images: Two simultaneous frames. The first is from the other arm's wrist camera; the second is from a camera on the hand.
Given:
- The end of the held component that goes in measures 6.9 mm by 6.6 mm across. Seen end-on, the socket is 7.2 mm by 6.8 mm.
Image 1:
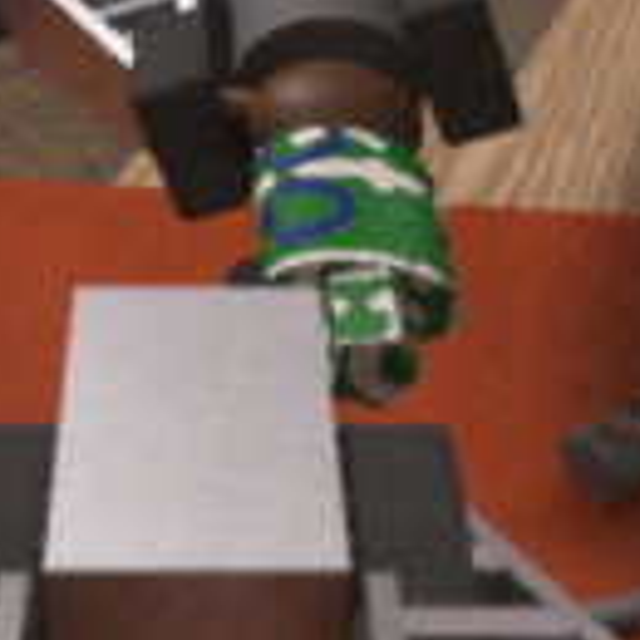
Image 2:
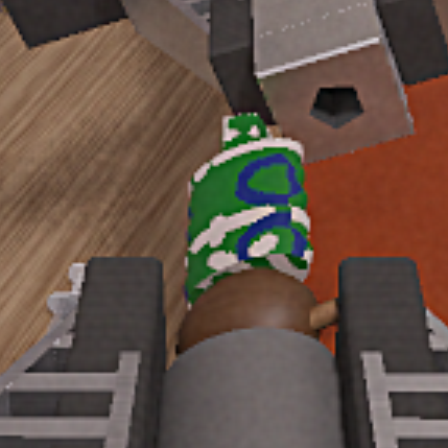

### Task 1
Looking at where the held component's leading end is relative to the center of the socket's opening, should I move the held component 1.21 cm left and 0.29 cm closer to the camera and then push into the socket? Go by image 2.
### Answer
No. That move goes the wrong way. Turn the held component 9° clockwise, as seen from its back end. Move the held component 1.21 cm right and 0.29 cm closer to the camera. Then push it straight in.
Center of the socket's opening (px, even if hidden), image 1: (196, 378)
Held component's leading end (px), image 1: (373, 373)
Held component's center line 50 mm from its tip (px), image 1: (321, 24)
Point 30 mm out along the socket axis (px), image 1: (196, 139)
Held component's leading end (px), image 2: (244, 131)
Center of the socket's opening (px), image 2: (336, 106)
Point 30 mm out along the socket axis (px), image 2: (364, 290)
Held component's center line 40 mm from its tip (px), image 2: (249, 407)
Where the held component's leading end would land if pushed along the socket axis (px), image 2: (244, 131)
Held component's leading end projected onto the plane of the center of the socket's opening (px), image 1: (373, 374)

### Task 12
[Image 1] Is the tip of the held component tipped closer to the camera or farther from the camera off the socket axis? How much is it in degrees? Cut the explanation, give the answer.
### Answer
0°
